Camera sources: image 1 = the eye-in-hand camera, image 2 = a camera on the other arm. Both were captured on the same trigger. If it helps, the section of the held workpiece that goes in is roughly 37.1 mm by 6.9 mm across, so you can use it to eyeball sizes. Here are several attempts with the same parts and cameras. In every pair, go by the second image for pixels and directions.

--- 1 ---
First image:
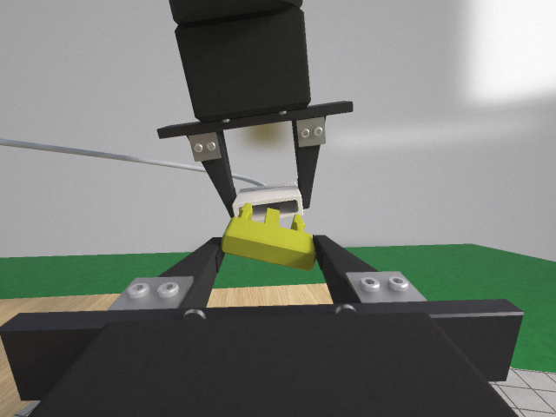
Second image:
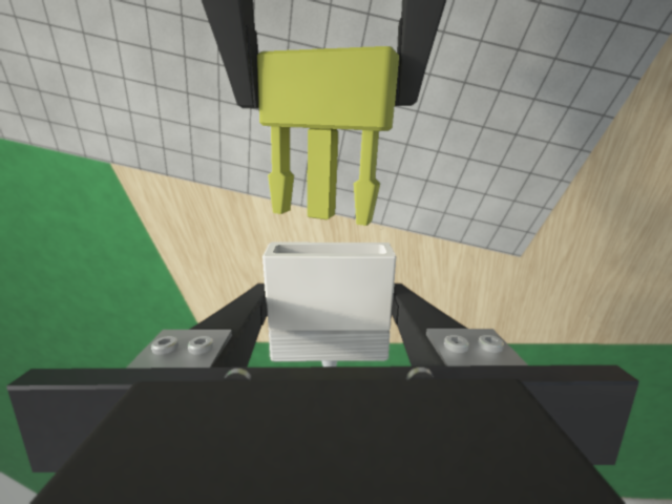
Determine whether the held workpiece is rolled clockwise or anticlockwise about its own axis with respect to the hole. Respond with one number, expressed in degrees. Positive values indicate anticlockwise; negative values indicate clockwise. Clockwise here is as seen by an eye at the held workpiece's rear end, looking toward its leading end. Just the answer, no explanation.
-21
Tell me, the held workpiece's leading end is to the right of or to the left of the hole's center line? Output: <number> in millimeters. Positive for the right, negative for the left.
-2.8
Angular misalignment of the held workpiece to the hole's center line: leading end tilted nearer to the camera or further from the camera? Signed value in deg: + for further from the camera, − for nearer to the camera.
-2
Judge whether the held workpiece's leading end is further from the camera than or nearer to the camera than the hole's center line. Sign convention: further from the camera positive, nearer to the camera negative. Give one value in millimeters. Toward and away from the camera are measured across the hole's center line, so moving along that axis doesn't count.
-0.7
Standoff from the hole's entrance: 11.8 mm

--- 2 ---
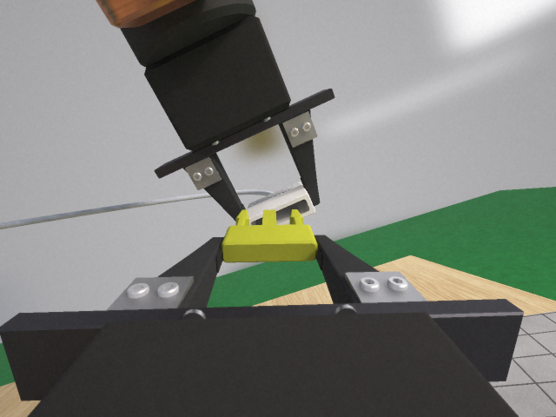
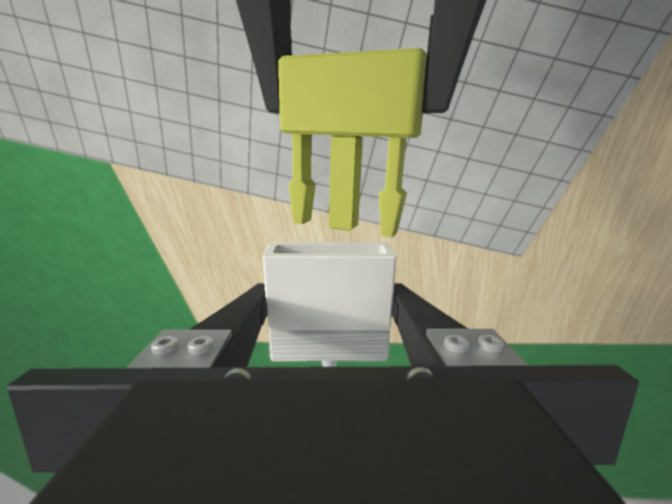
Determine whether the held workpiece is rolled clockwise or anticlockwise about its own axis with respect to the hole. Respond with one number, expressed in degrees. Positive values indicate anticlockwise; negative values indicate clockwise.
-24
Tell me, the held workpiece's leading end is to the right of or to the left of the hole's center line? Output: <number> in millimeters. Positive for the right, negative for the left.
+4.6
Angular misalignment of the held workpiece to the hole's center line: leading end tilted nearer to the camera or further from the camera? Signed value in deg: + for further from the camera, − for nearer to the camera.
-2
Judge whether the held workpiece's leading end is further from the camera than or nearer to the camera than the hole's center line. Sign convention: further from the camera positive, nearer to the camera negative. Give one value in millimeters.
-6.4
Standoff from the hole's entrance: 10.0 mm
